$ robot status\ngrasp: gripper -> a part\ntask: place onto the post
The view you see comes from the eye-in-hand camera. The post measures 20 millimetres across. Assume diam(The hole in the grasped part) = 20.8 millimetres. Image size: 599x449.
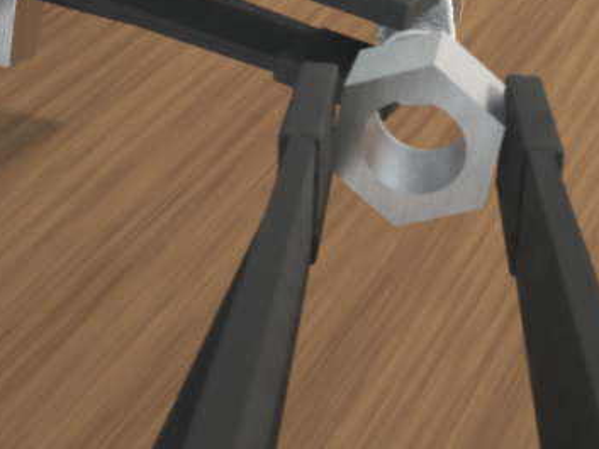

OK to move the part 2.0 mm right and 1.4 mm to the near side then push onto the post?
No. That move goes the wrong way. Swing the part's tail end 7 degrees right, pivoting on its leading end. Shift the part 2.0 mm left and 1.4 mm to the near side. Then slide it straight on.
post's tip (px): x=415, y=70
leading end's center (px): x=424, y=106
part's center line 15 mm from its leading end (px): x=415, y=142
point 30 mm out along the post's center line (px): x=415, y=132
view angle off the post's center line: 24 degrees
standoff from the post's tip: 15.7 mm
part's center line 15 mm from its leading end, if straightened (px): x=425, y=140
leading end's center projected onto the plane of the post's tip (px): x=424, y=75
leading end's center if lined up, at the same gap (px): x=415, y=100
